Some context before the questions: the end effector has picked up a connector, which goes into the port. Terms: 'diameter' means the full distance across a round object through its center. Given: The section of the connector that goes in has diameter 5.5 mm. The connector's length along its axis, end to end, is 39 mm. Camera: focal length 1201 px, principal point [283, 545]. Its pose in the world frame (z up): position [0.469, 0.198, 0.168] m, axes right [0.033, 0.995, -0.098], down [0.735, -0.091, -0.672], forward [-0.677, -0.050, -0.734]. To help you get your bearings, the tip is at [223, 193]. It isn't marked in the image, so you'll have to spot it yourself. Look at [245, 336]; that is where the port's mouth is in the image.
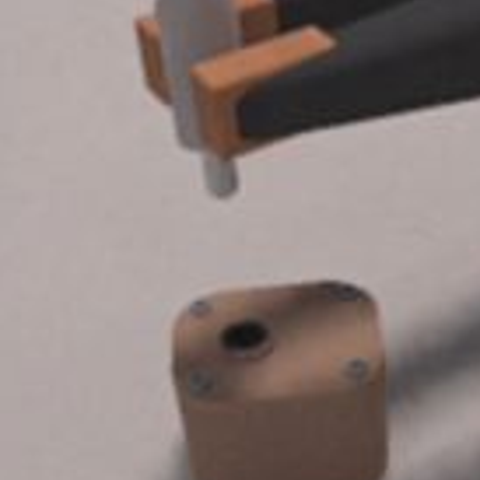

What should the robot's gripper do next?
It's lined up and straight, so guide it straight in.

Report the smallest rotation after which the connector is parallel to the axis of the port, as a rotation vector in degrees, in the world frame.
[0, 0, 0]

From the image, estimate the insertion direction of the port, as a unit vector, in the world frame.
[0.00, 0.00, -1.00]

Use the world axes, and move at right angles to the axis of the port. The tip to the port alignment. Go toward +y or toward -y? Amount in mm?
0.0 mm

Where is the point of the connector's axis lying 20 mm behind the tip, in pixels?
[206, 79]

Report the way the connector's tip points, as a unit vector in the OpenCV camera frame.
[0.10, 0.67, 0.73]

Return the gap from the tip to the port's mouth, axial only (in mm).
30.3

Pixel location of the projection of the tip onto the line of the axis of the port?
[223, 193]

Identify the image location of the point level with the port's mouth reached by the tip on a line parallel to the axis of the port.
[245, 336]

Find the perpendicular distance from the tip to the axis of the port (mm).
0.1
